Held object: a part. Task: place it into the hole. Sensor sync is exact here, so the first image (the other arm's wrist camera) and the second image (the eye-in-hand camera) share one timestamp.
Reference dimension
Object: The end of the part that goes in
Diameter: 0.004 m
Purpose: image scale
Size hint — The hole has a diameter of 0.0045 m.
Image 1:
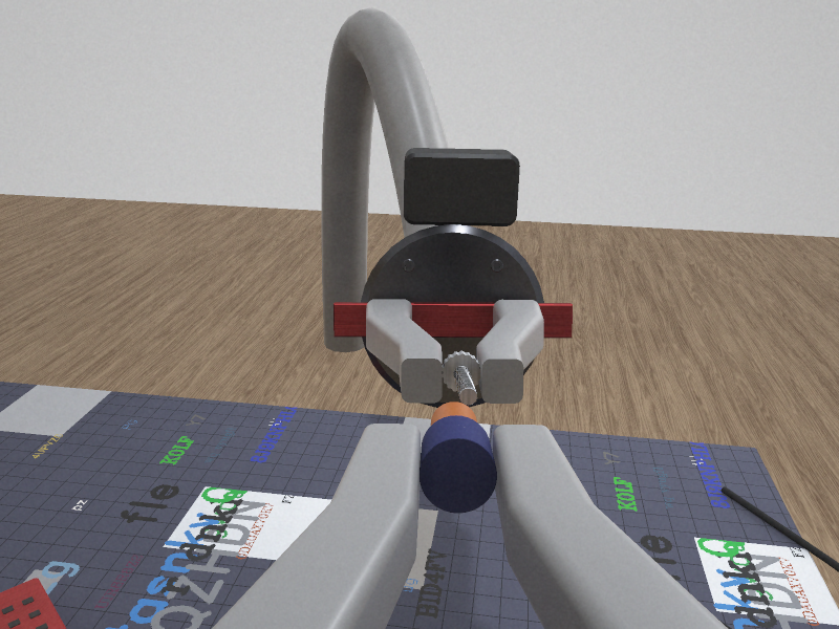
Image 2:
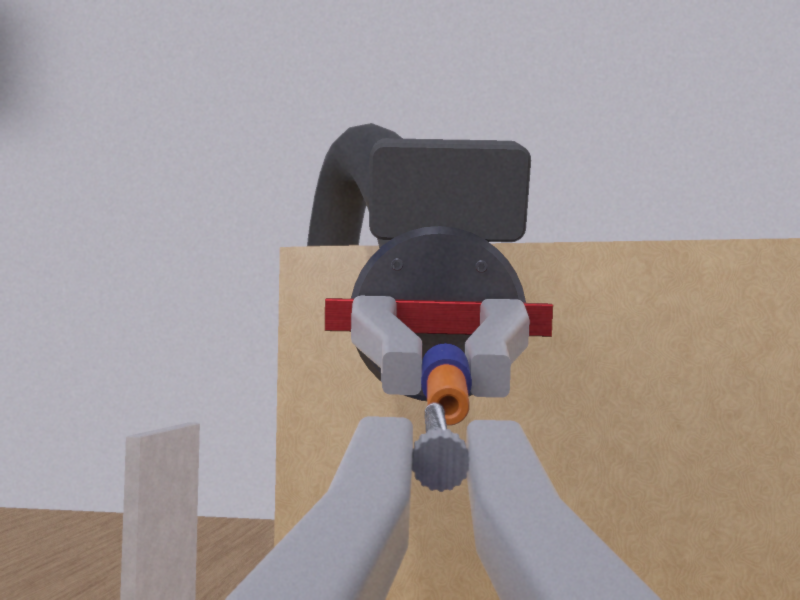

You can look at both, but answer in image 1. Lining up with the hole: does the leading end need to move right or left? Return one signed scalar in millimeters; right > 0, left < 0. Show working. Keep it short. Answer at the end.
Leading end at [468, 396], hole at [453, 423]
Gap along the axis ≈ 11.5 mm
Pushed straight in, it lands at [470, 410]
Its miss has a component of 18.4 px right
Scale that way ≈ 5.13 px/mm
Offset = 18.4 / 5.13 = 3.6 mm
Final answer: -3.6
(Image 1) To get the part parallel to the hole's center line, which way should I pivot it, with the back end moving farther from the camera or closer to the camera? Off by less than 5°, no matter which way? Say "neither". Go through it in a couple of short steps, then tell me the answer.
Leading end at [468, 396]
20 mm back along its center line: [462, 375]
If it were straight, that would be at [464, 377]
The difference has a component of 2.3 px closer to the camera
At about 4.14 px/mm, that's 2.3 / 4.14 = 0.6 mm
Its back end leans asin(0.6 / 20) = 2° that way, so its leading end points farther from the camera
Final answer: neither
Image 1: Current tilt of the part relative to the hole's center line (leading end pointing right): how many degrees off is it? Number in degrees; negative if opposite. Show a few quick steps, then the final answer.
Leading end at [468, 396]
20 mm back along its center line: [462, 375]
If it were straight, that would be at [464, 377]
The difference has a component of 2.3 px left
At about 4.22 px/mm, that's 2.3 / 4.22 = 0.5 mm
Its back end leans asin(0.5 / 20) = 1° that way, so its leading end points right
Final answer: 1
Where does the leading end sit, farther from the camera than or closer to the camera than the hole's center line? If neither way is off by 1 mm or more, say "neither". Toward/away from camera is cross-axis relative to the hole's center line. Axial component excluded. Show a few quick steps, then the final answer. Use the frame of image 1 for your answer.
Image 1: leading end at [468, 396], hole at [453, 423]
Image 2: leading end at [434, 412], hole at [448, 406]
Let g be the gap along the axis, d the offset away from image 1's camera, and s the offset to the right in image 1
s ≈ 3.6 mm
In image 1 it looks 5.4 mm out along the axis: 0.27 g - 0.96 d + 0.04 s = 5.4
In image 2 it looks 1.0 mm out along the axis: 0.34 g + 0.91 d - 0.23 s = 1.0
Solving: g = 11.4 mm, d = -2.3 mm
Final answer: closer
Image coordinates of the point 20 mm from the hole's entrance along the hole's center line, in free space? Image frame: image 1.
[451, 399]
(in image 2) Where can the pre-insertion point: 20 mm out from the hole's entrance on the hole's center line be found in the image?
[451, 443]
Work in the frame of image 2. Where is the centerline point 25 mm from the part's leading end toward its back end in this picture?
[440, 463]
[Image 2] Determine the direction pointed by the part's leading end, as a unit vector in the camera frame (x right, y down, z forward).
[0.01, -0.17, 0.99]
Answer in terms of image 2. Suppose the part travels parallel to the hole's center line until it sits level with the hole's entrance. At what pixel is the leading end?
[433, 393]
